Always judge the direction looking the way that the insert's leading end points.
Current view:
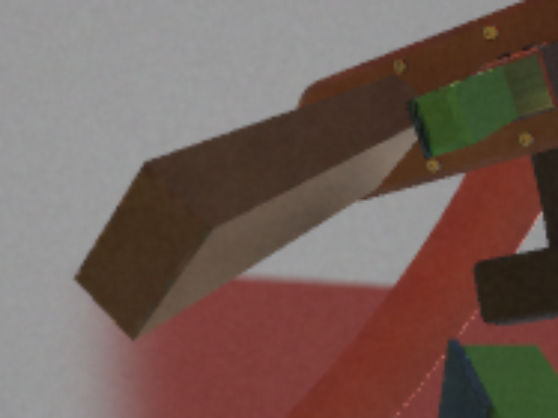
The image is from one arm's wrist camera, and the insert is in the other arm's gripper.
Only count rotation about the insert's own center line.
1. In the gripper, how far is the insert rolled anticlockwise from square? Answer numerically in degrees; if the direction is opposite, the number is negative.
-31
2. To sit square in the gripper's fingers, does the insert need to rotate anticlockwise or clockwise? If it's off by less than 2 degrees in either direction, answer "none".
Anticlockwise
